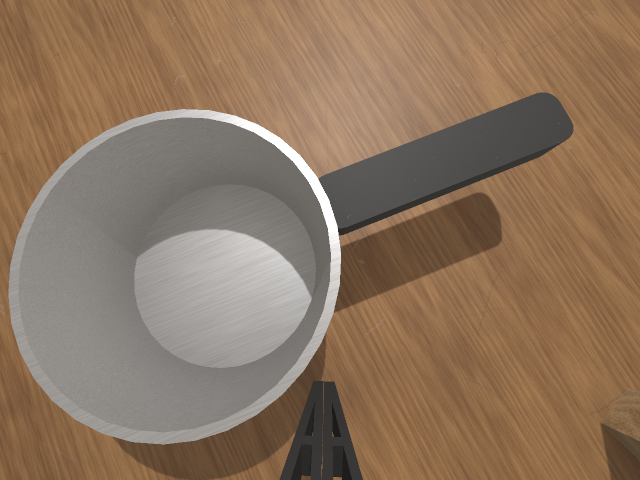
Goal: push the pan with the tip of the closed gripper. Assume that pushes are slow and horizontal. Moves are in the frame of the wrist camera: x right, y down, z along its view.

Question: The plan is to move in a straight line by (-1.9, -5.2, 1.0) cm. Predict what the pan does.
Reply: It slides, and turns counterclockwise by about 15° (seen from above).

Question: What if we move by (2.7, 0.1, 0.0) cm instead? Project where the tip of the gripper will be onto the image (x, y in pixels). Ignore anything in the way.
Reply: (390, 394)

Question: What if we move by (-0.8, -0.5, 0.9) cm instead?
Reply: (304, 368)

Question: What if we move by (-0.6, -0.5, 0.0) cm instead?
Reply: (309, 378)

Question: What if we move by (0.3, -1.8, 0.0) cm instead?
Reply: (331, 345)

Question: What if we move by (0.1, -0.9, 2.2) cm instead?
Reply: (325, 348)

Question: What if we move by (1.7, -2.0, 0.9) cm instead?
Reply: (362, 334)
